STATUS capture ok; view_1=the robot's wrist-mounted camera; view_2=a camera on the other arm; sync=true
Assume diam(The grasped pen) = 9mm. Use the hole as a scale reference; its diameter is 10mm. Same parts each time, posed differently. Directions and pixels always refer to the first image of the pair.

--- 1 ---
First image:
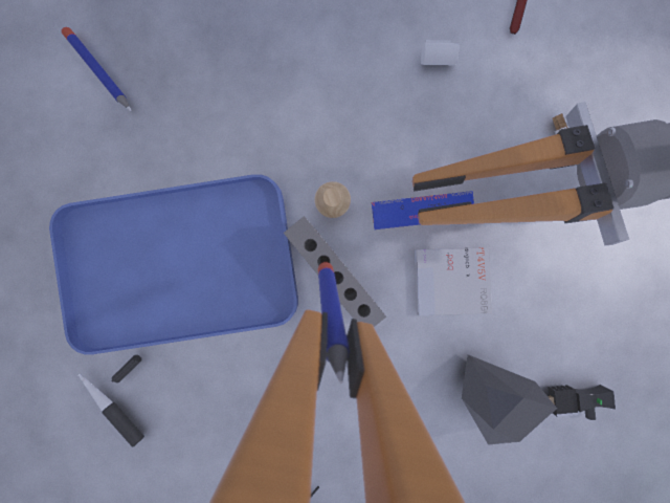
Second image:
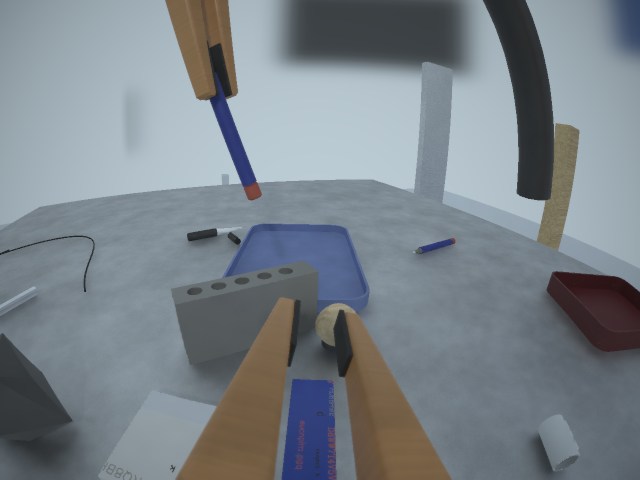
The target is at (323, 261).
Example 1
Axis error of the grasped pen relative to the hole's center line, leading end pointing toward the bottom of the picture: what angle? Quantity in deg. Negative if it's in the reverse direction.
-19
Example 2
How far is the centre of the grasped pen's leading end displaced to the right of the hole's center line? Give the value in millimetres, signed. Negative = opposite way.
3.4
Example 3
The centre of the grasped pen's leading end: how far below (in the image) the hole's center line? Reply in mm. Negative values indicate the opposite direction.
3.0
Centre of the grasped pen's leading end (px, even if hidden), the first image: (325, 268)
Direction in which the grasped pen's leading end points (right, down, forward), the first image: [-0.08, -0.33, 0.94]

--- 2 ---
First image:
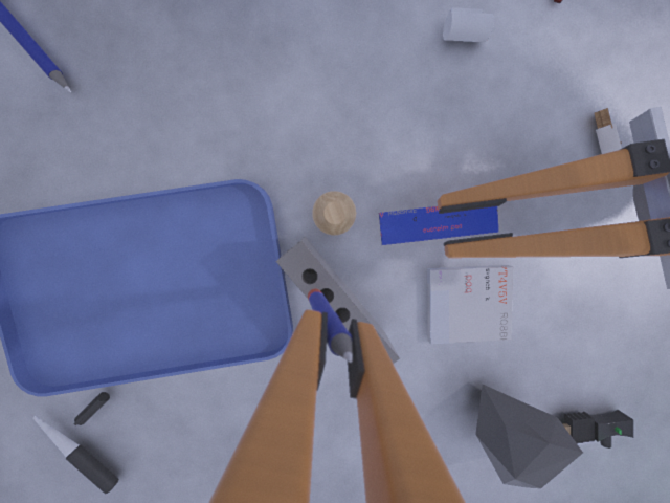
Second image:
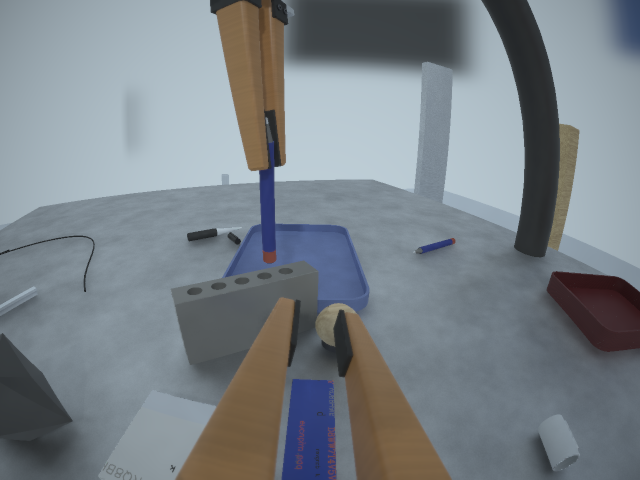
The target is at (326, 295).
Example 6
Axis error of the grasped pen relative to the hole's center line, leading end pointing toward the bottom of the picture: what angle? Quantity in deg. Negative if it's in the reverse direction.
1
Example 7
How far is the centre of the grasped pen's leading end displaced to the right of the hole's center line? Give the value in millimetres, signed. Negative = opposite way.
-6.9
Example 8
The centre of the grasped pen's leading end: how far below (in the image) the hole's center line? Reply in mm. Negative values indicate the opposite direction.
-2.1
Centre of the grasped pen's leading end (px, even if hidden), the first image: (314, 295)
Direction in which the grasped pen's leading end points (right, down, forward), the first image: [-0.18, -0.08, 0.98]

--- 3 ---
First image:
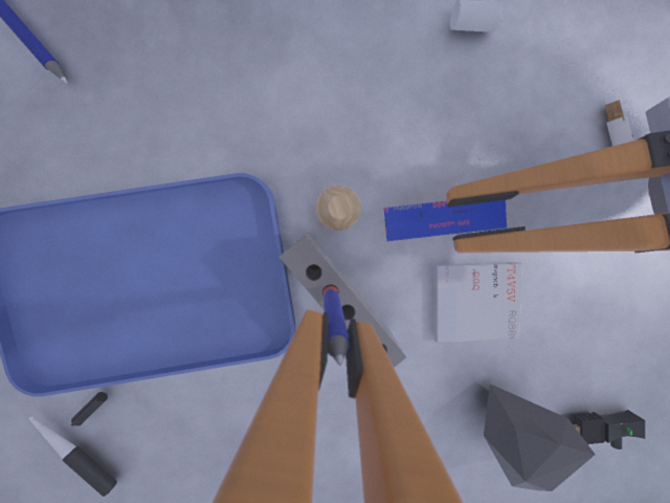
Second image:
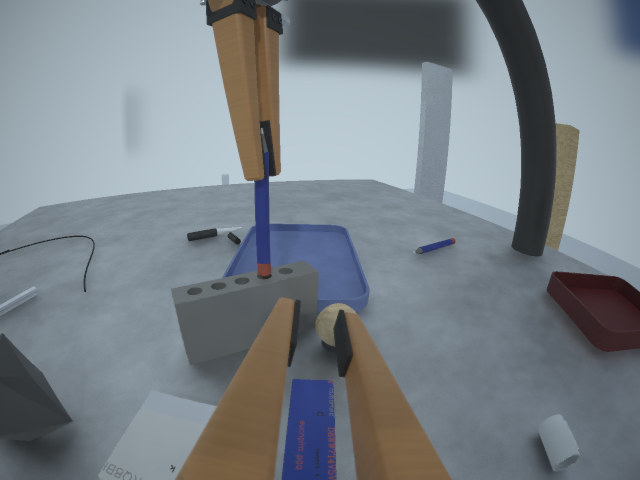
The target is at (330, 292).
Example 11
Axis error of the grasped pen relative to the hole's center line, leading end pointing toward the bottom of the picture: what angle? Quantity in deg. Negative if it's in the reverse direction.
0
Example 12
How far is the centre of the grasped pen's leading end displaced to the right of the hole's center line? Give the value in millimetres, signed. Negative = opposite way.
0.0
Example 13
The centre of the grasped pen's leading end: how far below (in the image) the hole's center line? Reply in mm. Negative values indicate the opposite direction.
0.0
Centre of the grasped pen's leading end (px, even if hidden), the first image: (330, 293)
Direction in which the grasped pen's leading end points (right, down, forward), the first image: [-0.04, -0.10, 0.99]
